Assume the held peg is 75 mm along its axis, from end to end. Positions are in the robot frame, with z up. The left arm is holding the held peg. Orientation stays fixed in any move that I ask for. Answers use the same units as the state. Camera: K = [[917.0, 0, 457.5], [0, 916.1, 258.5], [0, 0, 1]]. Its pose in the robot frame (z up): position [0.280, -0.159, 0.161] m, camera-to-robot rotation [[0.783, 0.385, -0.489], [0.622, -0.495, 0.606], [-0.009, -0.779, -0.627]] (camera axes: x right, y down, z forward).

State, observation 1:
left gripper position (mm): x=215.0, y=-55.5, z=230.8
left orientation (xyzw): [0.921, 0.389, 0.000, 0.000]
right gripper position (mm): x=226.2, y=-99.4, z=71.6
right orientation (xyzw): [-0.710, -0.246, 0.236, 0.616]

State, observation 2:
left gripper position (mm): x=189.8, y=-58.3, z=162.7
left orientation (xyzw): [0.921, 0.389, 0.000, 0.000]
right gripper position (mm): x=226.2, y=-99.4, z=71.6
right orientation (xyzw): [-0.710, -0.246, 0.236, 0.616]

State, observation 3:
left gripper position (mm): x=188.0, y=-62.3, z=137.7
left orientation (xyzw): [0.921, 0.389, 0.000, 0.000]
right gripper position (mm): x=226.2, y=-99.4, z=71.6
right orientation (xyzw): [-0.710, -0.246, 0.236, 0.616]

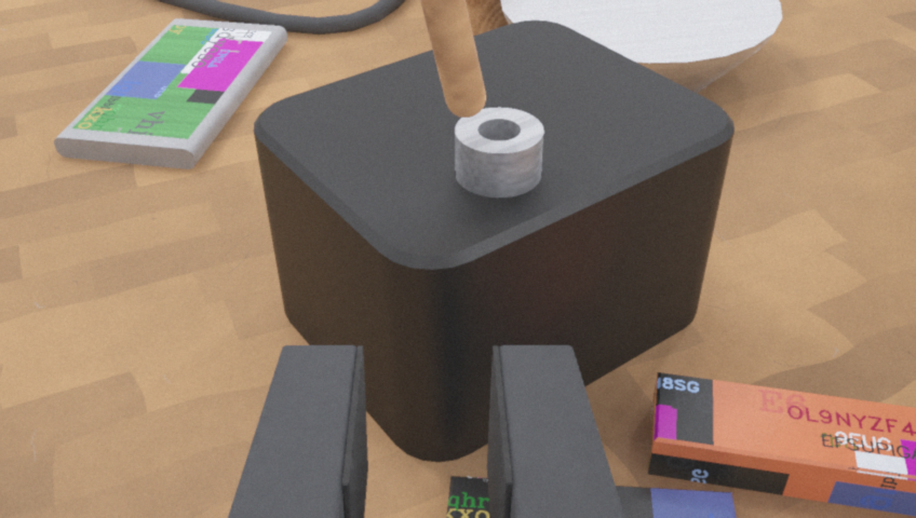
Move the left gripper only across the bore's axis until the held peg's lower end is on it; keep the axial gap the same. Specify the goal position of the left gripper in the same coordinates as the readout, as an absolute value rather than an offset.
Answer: x=191.3, y=-58.3, z=137.7
